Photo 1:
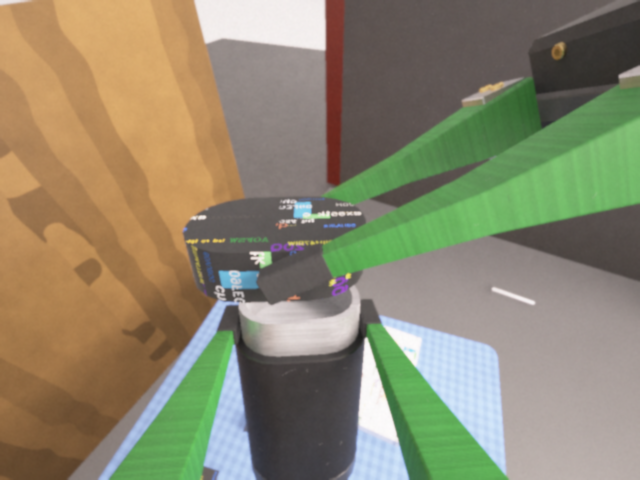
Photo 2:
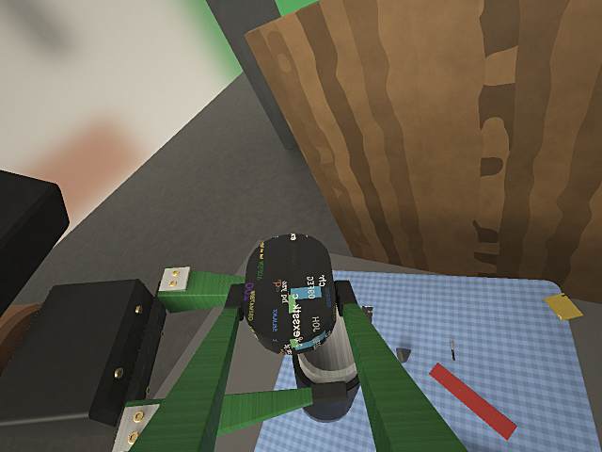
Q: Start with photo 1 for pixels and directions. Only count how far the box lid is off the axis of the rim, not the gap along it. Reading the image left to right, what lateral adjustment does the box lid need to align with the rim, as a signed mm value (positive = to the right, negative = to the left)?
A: +7 mm
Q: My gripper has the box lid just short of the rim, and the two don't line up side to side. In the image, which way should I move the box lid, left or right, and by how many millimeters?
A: Right, 7 mm
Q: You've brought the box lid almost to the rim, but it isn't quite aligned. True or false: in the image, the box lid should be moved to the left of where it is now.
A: False
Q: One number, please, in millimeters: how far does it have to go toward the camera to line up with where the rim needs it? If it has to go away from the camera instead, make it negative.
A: -18 mm
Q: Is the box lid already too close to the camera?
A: Yes
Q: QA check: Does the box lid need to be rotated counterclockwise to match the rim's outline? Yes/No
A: Yes
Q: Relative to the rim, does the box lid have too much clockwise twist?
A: Yes.
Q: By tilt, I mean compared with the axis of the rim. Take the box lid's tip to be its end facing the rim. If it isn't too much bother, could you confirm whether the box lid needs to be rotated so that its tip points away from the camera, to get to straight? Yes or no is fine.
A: No
